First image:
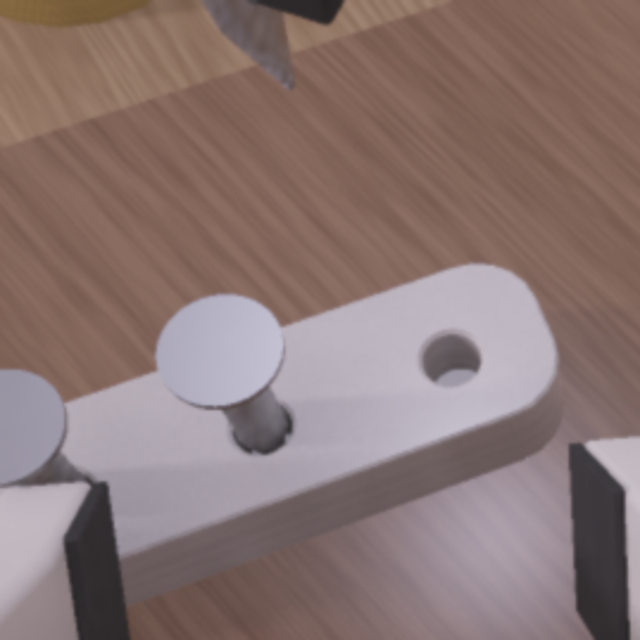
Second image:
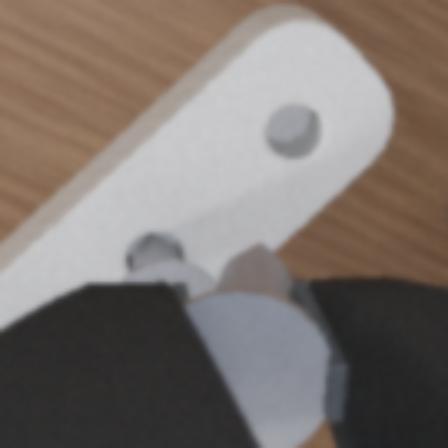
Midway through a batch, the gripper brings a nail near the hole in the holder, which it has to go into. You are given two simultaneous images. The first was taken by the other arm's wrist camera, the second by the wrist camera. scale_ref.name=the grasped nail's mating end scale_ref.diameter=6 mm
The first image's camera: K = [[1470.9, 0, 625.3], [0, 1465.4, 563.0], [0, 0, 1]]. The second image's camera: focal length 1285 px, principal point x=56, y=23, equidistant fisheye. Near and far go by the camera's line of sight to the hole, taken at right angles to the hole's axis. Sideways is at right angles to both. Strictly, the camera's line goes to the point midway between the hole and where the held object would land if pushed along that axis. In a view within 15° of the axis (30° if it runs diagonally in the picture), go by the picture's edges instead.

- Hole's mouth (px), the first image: x=451, y=358
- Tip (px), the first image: x=291, y=86
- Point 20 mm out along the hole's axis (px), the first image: x=428, y=264
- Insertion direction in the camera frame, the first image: [0.01, 0.36, 0.93]
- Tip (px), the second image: x=260, y=246
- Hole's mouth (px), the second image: x=296, y=133
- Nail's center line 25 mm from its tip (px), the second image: x=241, y=368
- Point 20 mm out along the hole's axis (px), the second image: x=330, y=181
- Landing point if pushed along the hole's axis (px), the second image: x=206, y=126
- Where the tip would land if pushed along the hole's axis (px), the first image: x=370, y=322
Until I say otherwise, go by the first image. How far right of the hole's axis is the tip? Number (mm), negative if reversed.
-7.9
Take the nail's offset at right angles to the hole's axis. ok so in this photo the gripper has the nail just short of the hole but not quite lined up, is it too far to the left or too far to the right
too far to the left
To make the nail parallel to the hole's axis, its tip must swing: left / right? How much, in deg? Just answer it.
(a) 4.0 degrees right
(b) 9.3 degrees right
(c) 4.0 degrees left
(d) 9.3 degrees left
d
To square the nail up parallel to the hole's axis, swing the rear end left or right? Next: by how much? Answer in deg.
Right, 9.3 degrees
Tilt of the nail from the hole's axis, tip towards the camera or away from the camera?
Towards
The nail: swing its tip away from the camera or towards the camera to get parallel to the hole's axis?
Away
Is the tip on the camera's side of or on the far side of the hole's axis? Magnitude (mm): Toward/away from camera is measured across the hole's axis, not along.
Far side, 7.6 mm
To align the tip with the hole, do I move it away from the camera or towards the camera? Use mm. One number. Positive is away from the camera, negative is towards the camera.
-7.6
